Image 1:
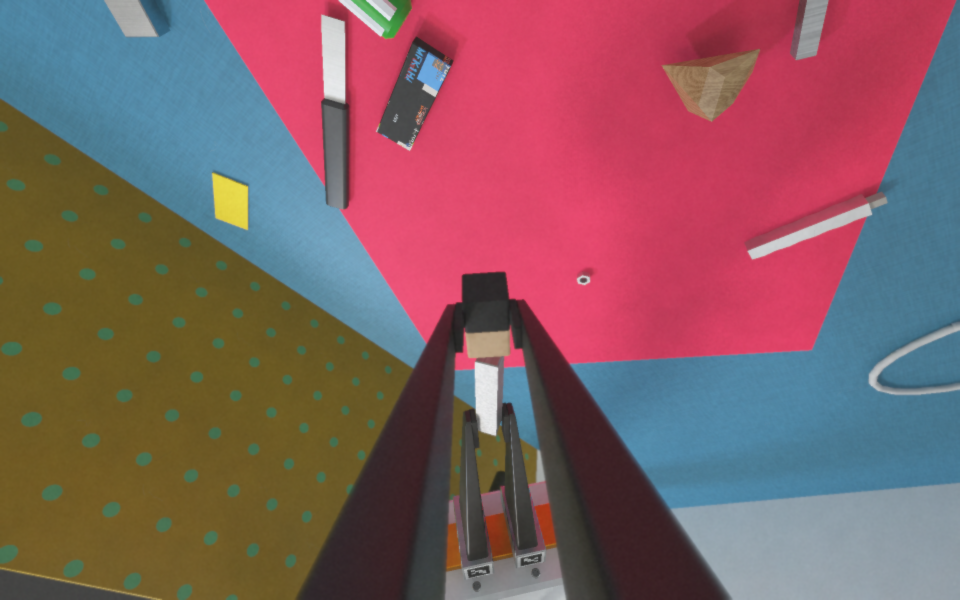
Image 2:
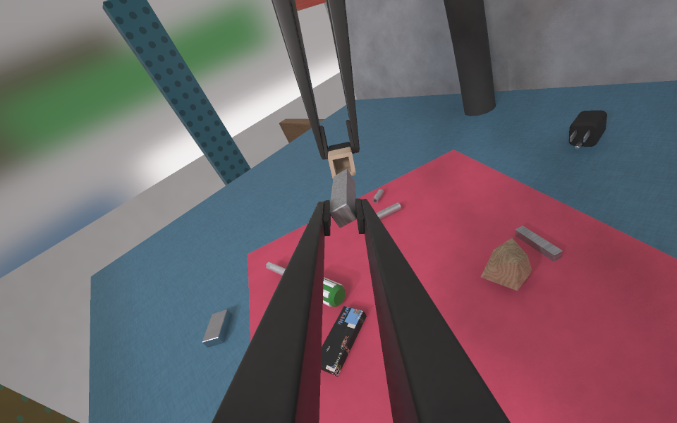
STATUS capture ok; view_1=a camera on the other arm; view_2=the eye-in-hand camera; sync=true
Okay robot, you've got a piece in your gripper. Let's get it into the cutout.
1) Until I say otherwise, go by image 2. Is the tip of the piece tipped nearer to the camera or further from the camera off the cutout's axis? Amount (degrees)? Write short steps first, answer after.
If it were straight, the piece would be seen about 20° from end-on
It's seen about 21° from end-on
Its tail end leans 21 - 20 = 1° further from the camera, so its tip points nearer to the camera
=> nearer, 1°
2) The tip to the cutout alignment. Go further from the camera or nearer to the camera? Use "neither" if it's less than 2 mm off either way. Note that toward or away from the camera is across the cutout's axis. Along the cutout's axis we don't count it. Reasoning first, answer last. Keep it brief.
Image 2: tip at (344, 178), cutout at (342, 166)
Image 1: tip at (489, 355), cutout at (488, 341)
Let g be the gap along the axis, d the offset away from image 2's camera, and s the offset to the right in image 2
s ≈ 0.7 mm
In image 2 it looks 6.9 mm out along the axis: 0.31 g + 0.95 d - 0.01 s = 6.9
In image 1 it looks 5.0 mm out along the axis: 0.69 g - 0.72 d - 0.08 s = 5.0
Solving: g = 11.1 mm, d = 3.6 mm
=> nearer
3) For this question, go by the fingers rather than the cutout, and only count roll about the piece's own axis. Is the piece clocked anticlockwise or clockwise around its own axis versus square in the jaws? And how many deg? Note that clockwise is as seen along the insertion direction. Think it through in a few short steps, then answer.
Across its tip, its midline runs from (338, 182) to (350, 175)
Square in the fingers, that would run from (337, 179) to (351, 178)
So it's rolled about 29° anticlockwise
=> anticlockwise, 29°
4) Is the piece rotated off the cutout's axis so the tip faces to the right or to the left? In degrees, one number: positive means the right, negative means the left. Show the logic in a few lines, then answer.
Tip at (344, 178)
30 mm back along its center line: (343, 202)
If it were straight, that would be at (346, 201)
The difference has a component of 3.1 px to the left
At about 2.2 px/mm, that's 3.1 / 2.2 = 1.4 mm
Its tail end leans asin(1.4 / 30) = 3° that way, so its tip points to the right
=> +3
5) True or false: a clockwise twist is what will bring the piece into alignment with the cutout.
True
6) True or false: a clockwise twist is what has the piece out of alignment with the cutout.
False
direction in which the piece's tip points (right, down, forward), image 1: [-0.01, -0.76, -0.65]
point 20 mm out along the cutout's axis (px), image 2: (343, 178)
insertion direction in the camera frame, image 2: [-0.02, -0.45, 0.90]
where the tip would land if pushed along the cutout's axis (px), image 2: (343, 171)
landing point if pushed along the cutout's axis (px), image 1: (488, 333)
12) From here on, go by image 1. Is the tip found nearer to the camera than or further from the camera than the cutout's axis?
further
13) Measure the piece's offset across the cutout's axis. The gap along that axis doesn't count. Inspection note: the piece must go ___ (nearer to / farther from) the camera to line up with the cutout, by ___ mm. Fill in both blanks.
Nearer to, 3.7 mm
